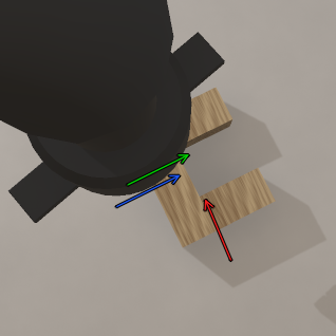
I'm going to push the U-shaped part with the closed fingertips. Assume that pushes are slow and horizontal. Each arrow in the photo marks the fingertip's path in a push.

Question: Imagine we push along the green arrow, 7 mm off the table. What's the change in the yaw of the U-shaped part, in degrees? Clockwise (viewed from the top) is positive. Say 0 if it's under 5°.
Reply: 25
